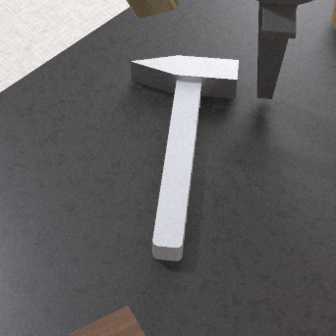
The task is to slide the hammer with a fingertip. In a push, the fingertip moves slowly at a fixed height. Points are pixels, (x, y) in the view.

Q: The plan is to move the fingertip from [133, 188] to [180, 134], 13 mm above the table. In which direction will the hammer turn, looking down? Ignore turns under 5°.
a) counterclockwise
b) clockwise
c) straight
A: a
